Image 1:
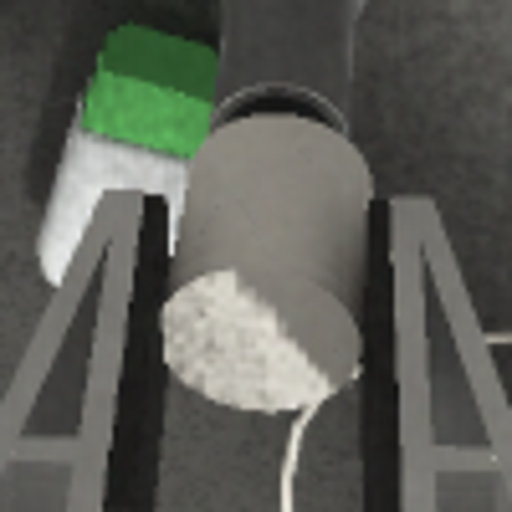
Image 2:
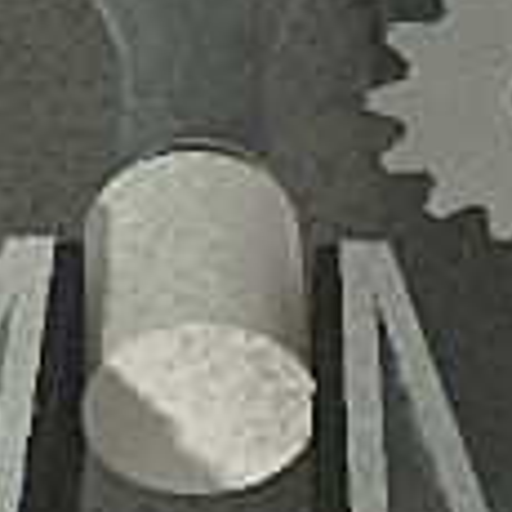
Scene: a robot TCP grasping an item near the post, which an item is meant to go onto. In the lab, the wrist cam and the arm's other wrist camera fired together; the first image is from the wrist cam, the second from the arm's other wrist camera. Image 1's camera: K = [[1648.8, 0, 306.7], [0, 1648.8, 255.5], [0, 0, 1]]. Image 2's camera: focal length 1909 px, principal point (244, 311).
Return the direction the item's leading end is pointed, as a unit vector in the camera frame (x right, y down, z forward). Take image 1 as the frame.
[0.08, -0.68, 0.73]
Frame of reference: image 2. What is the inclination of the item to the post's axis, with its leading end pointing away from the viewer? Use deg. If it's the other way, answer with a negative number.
1
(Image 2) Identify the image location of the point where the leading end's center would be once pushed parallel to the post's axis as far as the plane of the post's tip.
(191, 196)
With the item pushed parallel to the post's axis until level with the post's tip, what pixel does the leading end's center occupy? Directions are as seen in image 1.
(283, 150)
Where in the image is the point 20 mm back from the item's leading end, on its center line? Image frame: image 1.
(259, 336)
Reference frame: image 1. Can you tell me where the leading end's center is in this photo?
(280, 185)
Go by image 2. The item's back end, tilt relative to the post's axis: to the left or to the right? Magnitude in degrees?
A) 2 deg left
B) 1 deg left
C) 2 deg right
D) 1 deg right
C
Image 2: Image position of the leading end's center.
(191, 235)
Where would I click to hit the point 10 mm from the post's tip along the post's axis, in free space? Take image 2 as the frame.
(197, 283)
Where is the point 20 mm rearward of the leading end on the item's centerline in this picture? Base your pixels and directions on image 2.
(199, 405)
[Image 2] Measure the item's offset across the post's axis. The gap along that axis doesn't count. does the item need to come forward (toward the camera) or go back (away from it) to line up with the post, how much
back, 1 mm
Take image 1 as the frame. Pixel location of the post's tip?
(278, 142)
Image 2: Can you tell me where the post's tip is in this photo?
(198, 205)
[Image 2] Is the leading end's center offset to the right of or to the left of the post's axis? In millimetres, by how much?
left, 1 mm
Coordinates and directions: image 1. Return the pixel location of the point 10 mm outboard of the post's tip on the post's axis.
(272, 210)
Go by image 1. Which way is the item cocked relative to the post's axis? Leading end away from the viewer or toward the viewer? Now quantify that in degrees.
toward, 1 deg
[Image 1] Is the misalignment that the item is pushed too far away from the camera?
Yes
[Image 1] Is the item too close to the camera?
No.
